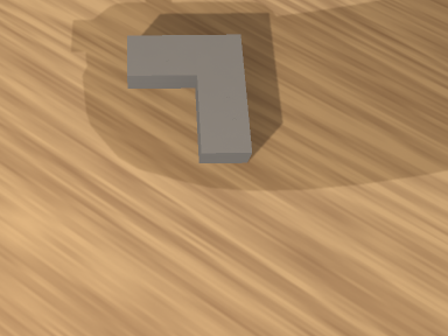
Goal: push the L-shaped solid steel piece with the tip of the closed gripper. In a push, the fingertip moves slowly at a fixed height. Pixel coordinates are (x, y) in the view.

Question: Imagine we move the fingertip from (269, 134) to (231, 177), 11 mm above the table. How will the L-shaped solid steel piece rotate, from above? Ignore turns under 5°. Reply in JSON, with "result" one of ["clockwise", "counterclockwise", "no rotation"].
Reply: {"result": "clockwise"}
